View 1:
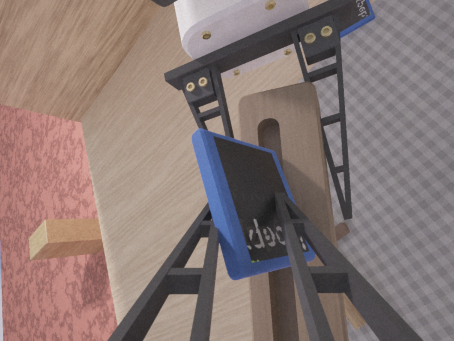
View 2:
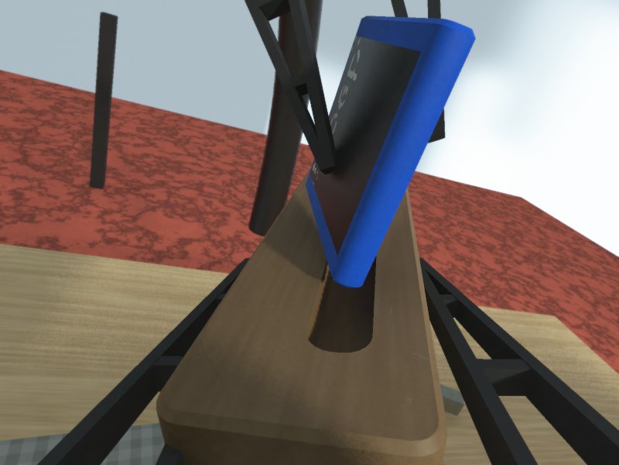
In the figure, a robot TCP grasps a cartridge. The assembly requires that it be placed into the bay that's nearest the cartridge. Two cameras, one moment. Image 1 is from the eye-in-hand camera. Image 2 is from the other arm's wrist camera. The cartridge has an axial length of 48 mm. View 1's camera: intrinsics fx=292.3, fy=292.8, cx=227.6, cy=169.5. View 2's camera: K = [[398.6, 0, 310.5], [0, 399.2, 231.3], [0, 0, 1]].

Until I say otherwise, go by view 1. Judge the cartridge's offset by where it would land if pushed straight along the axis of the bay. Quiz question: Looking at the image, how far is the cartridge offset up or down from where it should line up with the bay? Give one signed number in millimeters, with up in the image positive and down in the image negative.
-13.4 mm
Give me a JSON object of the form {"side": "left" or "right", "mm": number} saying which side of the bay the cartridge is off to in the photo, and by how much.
{"side": "right", "mm": 7.7}
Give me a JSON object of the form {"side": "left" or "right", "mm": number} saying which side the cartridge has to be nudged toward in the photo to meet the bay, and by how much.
{"side": "left", "mm": 7.7}
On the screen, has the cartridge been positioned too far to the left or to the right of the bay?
It has been positioned too far to the right.
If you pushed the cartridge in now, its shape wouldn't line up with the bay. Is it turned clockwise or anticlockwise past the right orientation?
It's turned anticlockwise past it.
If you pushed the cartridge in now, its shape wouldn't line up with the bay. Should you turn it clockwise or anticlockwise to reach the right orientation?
Turn it clockwise.
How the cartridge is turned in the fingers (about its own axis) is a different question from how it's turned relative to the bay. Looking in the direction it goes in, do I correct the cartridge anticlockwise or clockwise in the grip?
clockwise
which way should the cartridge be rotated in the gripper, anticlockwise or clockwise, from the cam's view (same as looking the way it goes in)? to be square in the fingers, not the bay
clockwise
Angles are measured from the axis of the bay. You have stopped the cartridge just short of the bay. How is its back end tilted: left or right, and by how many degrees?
Left, 19.5°
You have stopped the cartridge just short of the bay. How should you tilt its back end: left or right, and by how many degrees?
Right, 19.5°
